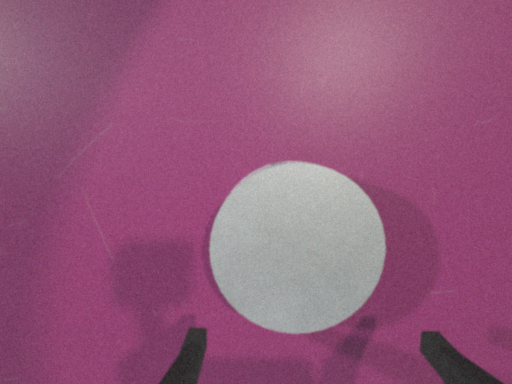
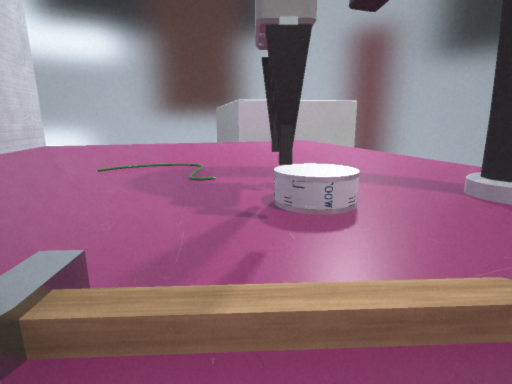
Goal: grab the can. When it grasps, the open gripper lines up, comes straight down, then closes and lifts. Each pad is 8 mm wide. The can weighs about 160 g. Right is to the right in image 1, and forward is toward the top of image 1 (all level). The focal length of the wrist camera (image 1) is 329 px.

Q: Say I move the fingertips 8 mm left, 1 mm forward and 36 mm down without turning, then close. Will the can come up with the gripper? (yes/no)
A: no

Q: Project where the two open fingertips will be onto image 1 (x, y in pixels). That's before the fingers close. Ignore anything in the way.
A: (203, 300) and (375, 302)

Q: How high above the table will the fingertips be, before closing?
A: 13 mm

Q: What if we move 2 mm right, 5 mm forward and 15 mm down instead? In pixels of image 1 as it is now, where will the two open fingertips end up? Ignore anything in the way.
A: (216, 311) and (410, 313)

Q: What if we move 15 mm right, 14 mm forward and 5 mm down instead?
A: (240, 304) and (449, 307)
